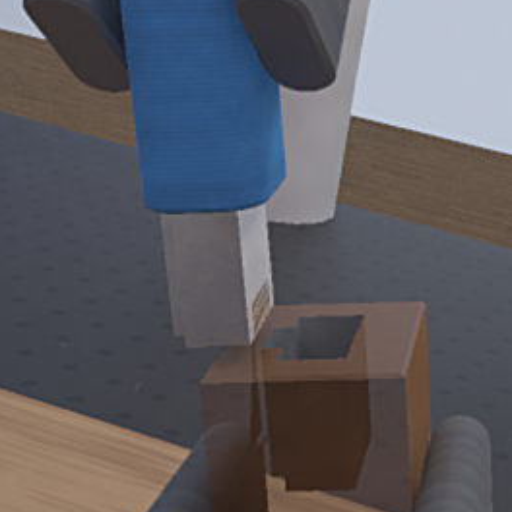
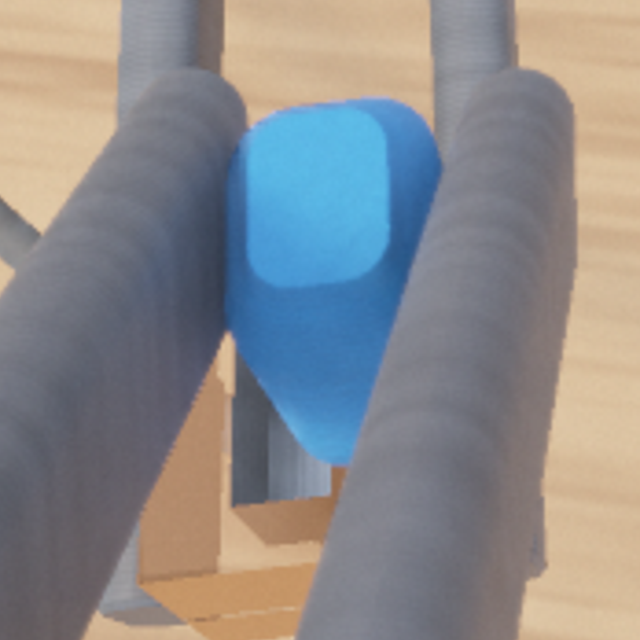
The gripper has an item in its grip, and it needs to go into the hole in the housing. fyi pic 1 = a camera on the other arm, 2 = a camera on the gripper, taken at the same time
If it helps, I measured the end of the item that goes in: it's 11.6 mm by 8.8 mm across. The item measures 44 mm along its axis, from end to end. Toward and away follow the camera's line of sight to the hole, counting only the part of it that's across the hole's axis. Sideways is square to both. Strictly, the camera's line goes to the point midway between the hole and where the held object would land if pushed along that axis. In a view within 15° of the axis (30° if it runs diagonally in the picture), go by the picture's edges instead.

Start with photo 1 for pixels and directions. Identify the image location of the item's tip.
[232, 326]
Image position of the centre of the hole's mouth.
[321, 336]
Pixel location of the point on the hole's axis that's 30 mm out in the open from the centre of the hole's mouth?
[302, 63]
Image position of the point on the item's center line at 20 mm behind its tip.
[214, 147]
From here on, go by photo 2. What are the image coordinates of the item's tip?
[410, 397]
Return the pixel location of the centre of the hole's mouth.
[282, 412]
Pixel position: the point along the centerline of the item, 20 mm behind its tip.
[374, 319]
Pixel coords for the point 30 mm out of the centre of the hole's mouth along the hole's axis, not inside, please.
[198, 295]
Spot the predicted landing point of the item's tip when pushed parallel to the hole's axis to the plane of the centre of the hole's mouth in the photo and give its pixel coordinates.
[412, 401]
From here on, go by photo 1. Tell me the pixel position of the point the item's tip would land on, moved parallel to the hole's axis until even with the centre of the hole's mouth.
[233, 337]
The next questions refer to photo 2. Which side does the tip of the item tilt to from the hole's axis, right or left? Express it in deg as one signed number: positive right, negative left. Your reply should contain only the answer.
-1
